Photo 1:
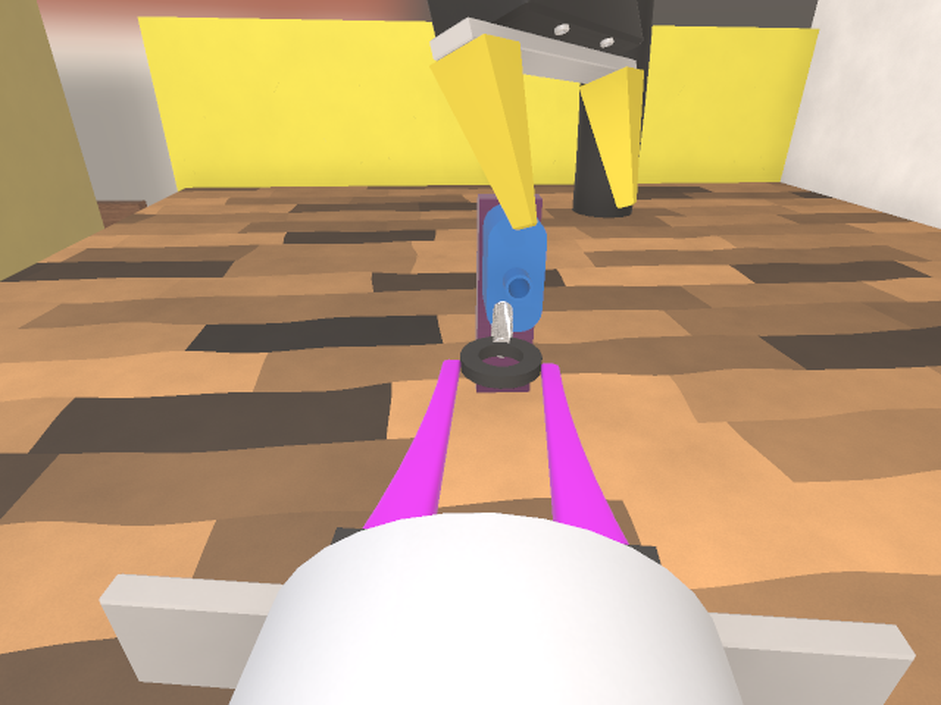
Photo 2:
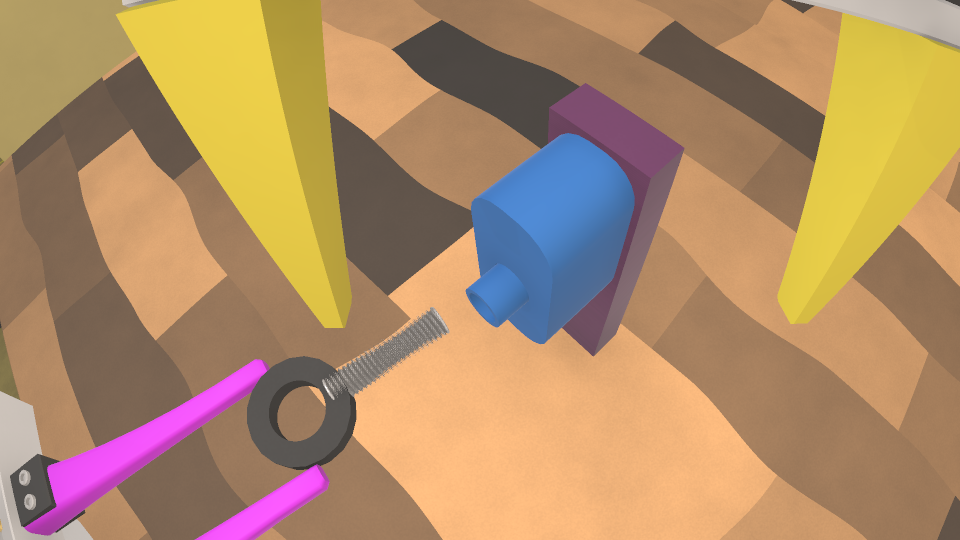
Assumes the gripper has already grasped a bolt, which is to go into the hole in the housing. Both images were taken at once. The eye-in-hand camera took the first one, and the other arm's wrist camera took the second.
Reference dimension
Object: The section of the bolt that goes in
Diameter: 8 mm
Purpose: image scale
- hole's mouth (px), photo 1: (519, 288)
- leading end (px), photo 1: (502, 310)
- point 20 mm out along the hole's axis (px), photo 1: (526, 306)
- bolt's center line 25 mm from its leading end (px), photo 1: (501, 338)
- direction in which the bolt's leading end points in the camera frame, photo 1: [0.07, -0.49, 0.87]
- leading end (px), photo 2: (441, 319)
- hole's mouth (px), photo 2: (482, 308)
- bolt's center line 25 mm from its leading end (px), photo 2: (355, 376)
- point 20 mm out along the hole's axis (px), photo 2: (415, 364)
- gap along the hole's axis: 7.5 mm
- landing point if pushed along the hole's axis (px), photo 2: (464, 300)
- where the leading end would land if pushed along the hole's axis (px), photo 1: (500, 303)

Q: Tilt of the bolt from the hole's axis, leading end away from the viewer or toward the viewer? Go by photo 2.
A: toward

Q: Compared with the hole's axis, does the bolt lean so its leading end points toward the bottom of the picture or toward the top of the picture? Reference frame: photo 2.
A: down

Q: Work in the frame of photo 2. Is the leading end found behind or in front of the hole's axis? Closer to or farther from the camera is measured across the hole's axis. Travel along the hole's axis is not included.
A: behind

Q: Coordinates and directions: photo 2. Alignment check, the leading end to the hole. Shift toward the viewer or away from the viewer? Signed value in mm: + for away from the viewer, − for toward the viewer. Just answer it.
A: -8.7
